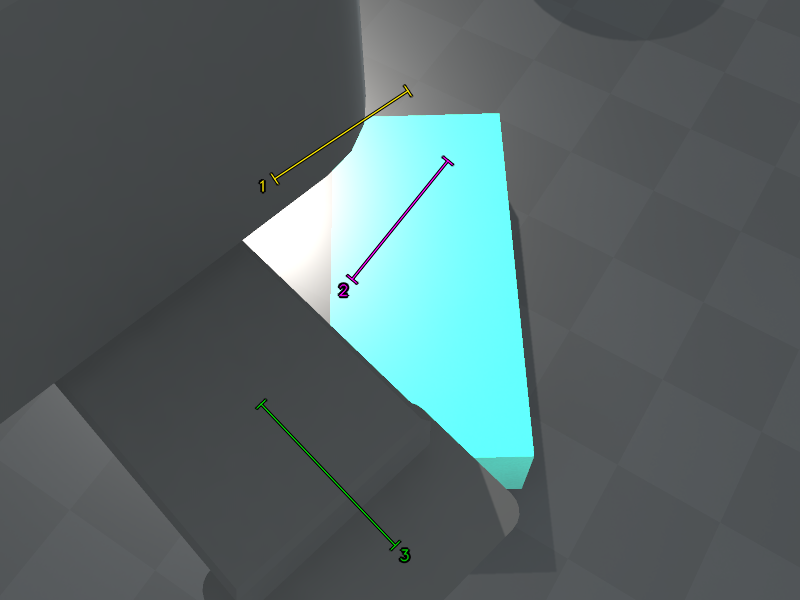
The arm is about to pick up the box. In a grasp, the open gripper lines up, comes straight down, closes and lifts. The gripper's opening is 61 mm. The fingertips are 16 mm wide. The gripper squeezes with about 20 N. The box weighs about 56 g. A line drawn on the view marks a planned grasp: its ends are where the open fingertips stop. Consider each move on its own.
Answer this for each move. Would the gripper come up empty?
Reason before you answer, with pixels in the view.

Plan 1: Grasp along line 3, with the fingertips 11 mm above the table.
Open fingertips: [261, 404] and [395, 545]
Way in: clear.
The fingers overlap it by 21 mm from their tips.
They meet a corner or a slope.
That's too steep for friction to hold.
Answer: Yes

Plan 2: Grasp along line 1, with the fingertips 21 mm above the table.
Open fingertips: [274, 178] and [407, 90]
Way in: clear.
The fingers overlap it by 11 mm from their tips.
They meet a corner or a slope.
That's too steep for friction to hold.
Answer: Yes
